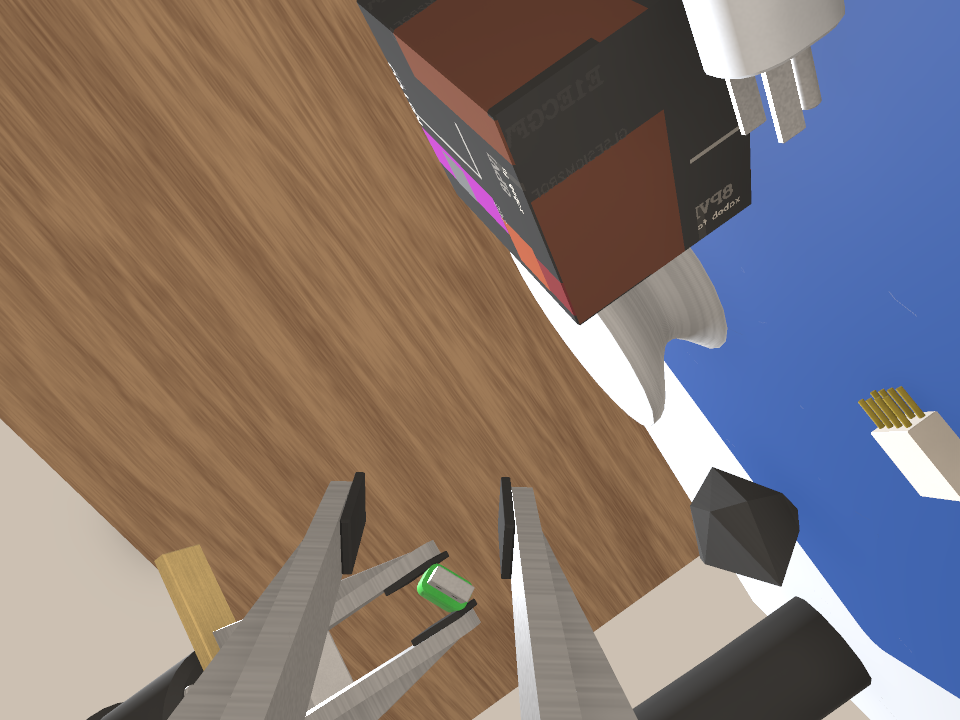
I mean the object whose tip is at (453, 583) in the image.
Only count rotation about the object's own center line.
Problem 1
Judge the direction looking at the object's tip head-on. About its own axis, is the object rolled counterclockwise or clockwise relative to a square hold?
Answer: counterclockwise

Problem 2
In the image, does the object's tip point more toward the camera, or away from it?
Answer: toward

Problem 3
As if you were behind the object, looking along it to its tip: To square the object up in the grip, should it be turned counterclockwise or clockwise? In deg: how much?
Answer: 29 degrees counterclockwise

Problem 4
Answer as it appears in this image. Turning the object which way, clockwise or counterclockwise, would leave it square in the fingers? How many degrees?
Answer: 29 degrees clockwise
